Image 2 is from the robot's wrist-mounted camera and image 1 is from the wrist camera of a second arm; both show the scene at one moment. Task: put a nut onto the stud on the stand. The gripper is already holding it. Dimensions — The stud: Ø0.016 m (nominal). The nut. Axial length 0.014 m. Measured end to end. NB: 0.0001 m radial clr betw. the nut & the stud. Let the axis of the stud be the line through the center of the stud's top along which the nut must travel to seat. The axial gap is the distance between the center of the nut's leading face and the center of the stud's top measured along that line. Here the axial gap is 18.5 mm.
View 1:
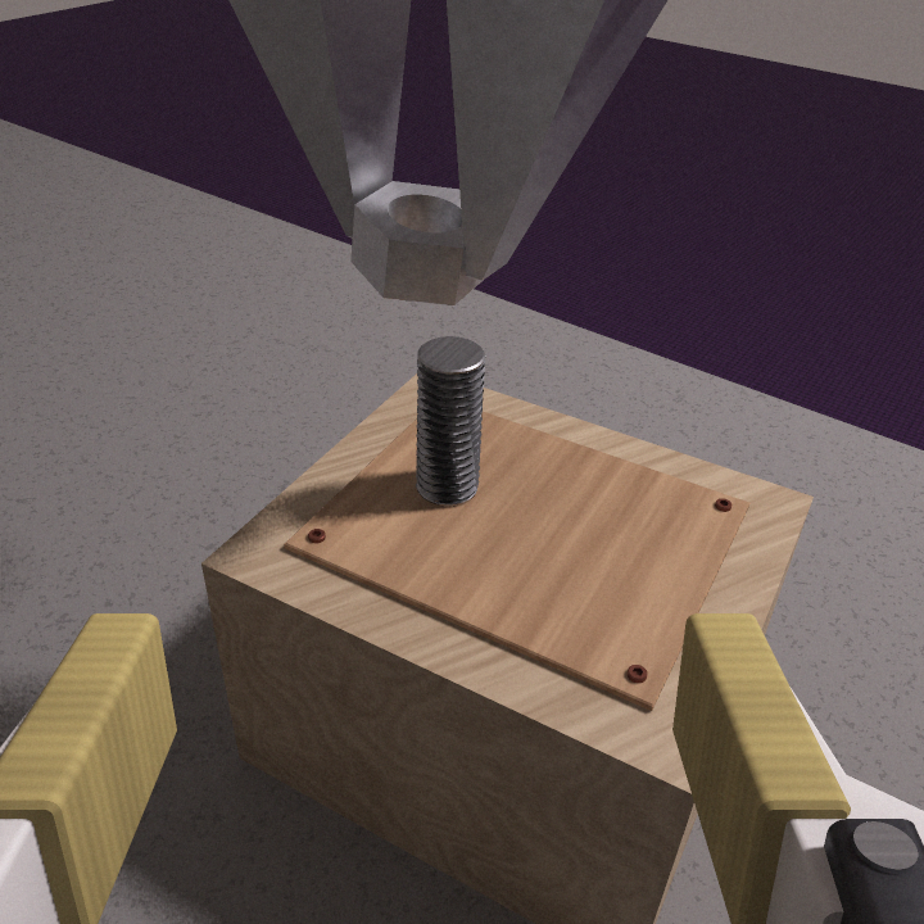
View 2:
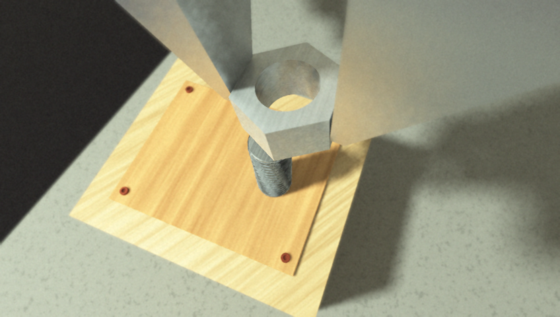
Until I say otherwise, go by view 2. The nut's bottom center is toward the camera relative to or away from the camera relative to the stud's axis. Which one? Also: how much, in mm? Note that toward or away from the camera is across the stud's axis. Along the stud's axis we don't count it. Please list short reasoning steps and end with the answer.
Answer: View 2: bottom at (293, 116), stud at (269, 141)
View 1: bottom at (419, 270), stud at (451, 352)
Let g be the gap along the axis, d the offset away from view 2's camera, and s the offset to the right in view 2
s ≈ 7.7 mm
In view 2 it looks 6.1 mm out along the axis: 0.47 g + 0.88 d - 0.07 s = 6.1
In view 1 it looks 17.4 mm out along the axis: 0.86 g - 0.52 d + 0.04 s = 17.4
Solving: g = 18.5 mm, d = -2.3 mm
Answer: toward, 2.3 mm

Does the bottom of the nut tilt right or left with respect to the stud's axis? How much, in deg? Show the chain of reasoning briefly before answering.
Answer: Bottom at (293, 116)
10 mm back along its center line: (289, 93)
If it were straight, that would be at (293, 95)
The difference has a component of 4.6 px left
At about 3.95 px/mm, that's 4.6 / 3.95 = 1.2 mm
Its upper end leans asin(1.2 / 10) = 7° that way, so its bottom points right
Answer: right, 7°

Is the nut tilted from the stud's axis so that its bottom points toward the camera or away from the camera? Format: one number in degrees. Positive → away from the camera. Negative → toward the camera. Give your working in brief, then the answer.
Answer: Bottom at (293, 116)
10 mm back along its center line: (289, 93)
If it were straight, that would be at (293, 95)
The difference has a component of 2.0 px away from the camera
At about 3.24 px/mm, that's 2.0 / 3.24 = 0.6 mm
Its upper end leans asin(0.6 / 10) = 3° that way, so its bottom points toward the camera
Answer: -3

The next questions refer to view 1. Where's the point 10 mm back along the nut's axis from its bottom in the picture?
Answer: (424, 228)

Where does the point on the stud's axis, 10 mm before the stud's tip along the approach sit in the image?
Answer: (452, 313)

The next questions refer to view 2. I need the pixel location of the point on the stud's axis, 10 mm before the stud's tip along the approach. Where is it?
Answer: (267, 126)

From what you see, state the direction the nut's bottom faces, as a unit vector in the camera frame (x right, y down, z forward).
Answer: [0.14, 0.46, 0.88]

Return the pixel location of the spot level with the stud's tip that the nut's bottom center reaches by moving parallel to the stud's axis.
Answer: (292, 146)

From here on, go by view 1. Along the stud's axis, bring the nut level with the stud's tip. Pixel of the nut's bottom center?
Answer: (418, 344)
